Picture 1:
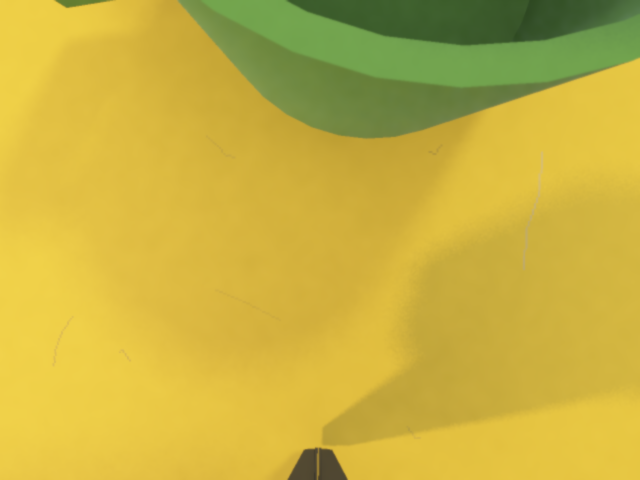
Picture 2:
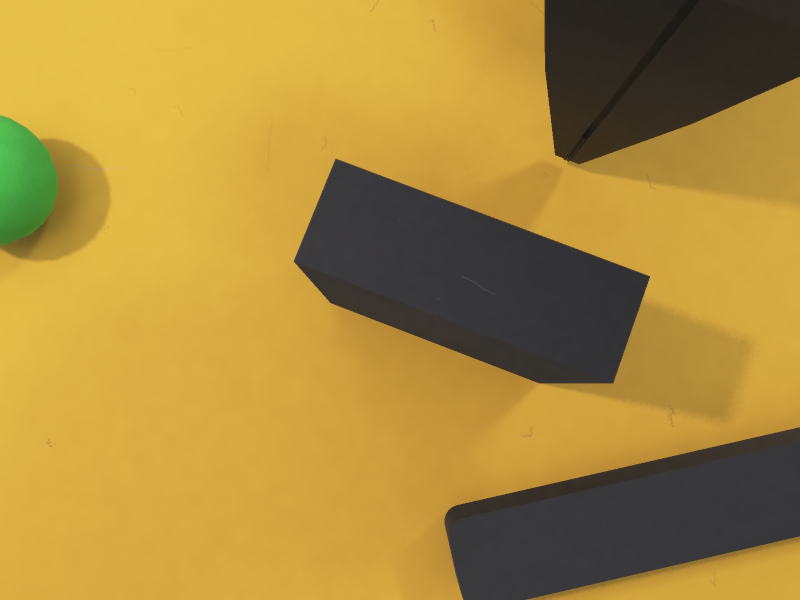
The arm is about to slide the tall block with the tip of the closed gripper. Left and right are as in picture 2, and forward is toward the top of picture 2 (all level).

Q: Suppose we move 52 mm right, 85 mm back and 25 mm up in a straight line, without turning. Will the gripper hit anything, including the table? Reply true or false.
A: false
